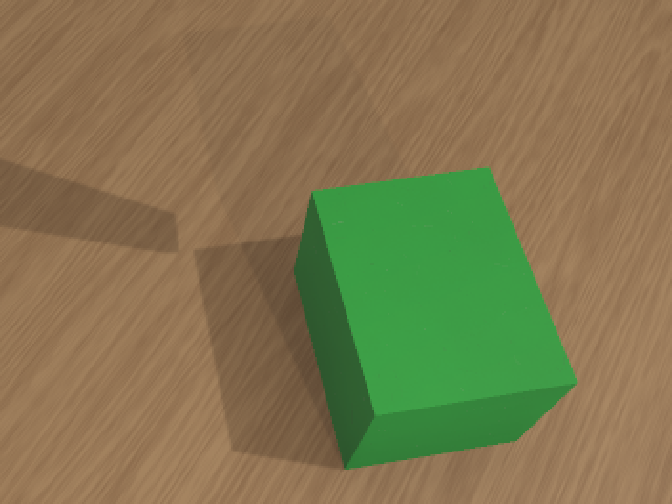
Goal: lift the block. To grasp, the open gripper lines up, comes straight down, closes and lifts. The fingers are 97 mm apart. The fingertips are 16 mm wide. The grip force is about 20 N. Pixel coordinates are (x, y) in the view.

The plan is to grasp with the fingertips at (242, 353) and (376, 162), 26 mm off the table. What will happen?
It slips out as the fingers close.
